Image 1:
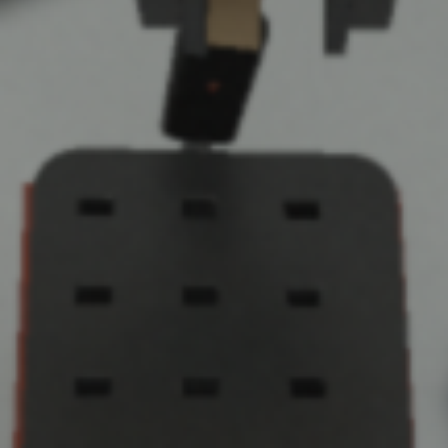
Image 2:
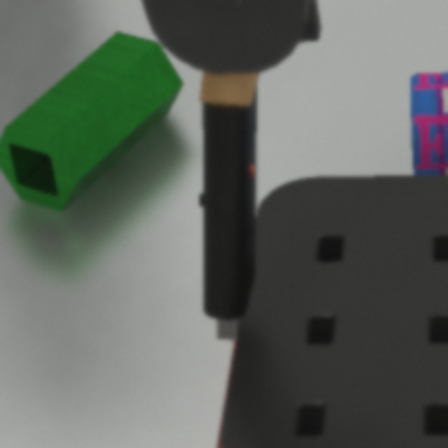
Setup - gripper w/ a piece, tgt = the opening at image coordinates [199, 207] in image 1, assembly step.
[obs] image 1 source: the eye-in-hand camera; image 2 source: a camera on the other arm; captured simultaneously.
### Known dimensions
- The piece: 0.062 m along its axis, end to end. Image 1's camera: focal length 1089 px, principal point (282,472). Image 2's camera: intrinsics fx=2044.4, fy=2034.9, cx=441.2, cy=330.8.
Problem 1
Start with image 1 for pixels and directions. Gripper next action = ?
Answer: Tilt the piece's top 6.4° left and 5.4° to the far side, pivoting on its tip. Move the piece 0.6 mm right and 9.6 mm to the near side. Then guide it straight in.
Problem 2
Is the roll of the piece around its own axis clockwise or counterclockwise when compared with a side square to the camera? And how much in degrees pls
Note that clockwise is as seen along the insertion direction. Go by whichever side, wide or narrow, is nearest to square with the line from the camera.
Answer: Hard to tell from this view: probably between 15.0° clockwise and 21.0° counterclockwise. I'd look again from closer, or from another side.
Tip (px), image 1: (195,143)
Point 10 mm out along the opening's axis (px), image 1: (199,168)
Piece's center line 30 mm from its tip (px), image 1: (225,19)
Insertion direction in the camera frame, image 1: [-0.08, 0.26, 0.96]
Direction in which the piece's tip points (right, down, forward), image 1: [-0.19, 0.16, 0.97]
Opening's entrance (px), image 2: (320,329)
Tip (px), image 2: (229,329)
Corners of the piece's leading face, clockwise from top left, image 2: (221,317), (241,319), (236,341), (216,339)
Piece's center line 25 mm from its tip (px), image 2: (230,120)
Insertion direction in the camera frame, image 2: [0.04, 0.76, 0.65]
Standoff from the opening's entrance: 0.5 mm
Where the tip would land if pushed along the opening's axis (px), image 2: (229,332)
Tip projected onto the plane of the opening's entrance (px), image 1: (195,144)
